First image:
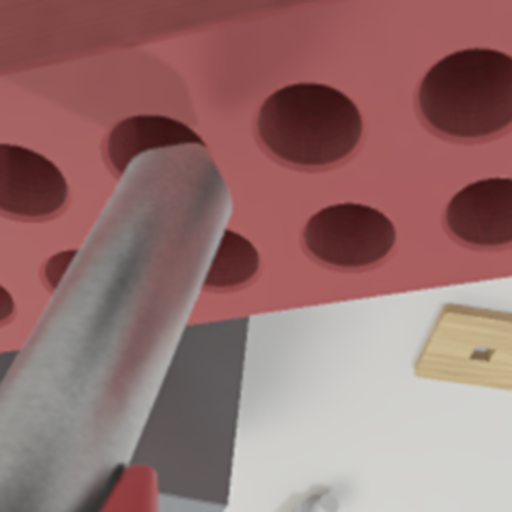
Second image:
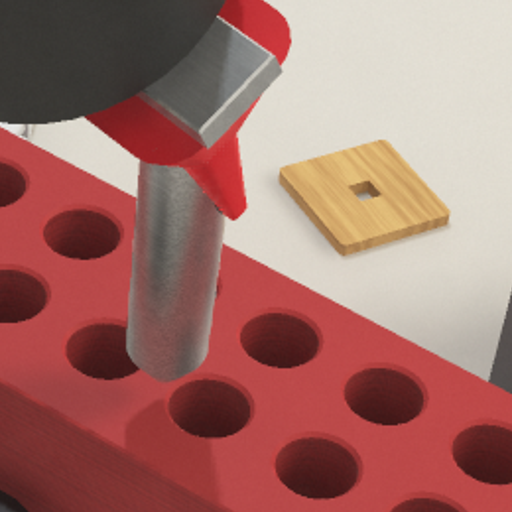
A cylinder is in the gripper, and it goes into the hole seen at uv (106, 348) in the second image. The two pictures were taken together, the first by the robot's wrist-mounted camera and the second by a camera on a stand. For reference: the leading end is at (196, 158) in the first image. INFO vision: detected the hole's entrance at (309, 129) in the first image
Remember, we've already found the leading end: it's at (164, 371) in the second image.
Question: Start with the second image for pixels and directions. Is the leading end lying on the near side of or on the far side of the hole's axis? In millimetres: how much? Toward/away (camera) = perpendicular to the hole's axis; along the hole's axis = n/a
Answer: near side, 14.8 mm
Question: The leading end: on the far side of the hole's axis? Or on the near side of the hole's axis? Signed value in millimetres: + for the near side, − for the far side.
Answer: 14.8
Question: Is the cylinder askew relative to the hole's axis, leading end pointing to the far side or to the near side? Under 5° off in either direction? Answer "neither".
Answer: far side
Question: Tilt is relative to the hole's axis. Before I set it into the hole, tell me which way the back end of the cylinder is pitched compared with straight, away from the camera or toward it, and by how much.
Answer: Toward the camera by 11°
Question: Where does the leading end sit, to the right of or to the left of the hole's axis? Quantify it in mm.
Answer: right, 14.5 mm
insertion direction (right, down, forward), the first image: [0.02, -0.79, 0.62]
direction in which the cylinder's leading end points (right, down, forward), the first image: [0.16, -0.69, 0.70]
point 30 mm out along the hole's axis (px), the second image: (112, 257)
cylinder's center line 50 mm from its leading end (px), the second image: (177, 242)
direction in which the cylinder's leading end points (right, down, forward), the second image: [-0.11, 0.54, 0.83]
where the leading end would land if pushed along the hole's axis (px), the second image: (161, 395)
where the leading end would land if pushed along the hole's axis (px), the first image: (201, 130)
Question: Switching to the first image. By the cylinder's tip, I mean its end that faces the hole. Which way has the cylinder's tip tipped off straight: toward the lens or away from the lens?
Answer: Away from the lens, by 6°.
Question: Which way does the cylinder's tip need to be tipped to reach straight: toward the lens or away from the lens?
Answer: Toward the lens, by 6°.
